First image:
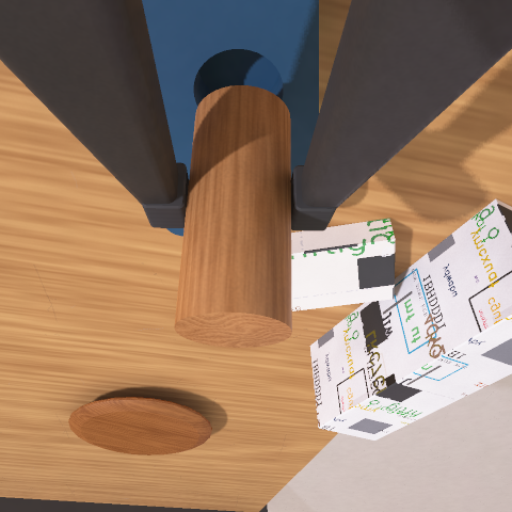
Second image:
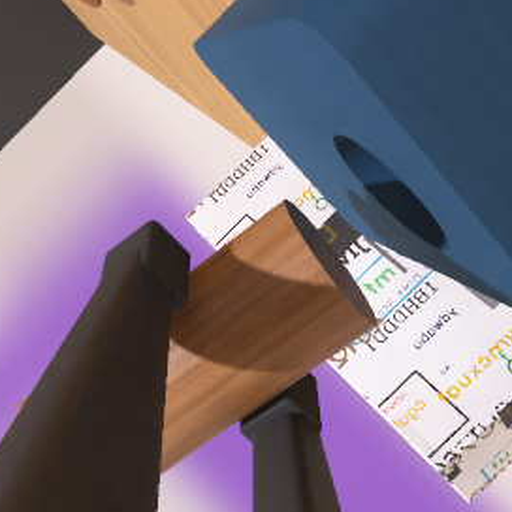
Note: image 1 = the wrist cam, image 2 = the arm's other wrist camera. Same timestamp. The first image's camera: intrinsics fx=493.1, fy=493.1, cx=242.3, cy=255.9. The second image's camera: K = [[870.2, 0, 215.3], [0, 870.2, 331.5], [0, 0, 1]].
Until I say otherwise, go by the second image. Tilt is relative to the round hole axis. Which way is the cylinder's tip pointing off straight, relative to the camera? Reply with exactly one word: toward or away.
toward

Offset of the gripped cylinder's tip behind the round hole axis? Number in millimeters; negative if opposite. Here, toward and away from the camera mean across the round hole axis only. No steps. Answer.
0

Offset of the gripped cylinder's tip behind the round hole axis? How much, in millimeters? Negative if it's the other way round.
0

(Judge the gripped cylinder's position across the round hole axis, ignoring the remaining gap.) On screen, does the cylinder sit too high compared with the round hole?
No

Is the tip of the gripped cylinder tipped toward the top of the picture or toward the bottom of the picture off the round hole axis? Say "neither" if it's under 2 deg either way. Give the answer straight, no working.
down

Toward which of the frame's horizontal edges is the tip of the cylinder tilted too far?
Toward the bottom edge
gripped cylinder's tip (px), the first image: (242,120)
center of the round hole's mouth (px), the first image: (238,92)
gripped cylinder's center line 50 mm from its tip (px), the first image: (235,290)
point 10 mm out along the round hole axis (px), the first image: (238,111)
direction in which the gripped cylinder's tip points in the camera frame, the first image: [0.04, -0.90, 0.43]
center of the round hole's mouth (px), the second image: (389,193)
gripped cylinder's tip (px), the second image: (331,261)
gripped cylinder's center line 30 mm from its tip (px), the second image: (192,362)
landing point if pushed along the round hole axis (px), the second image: (395,199)
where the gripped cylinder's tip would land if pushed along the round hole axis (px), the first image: (243,91)

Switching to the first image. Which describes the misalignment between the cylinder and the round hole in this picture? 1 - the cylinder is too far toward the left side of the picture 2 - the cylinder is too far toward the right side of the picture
2

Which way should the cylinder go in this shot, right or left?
It should go left.
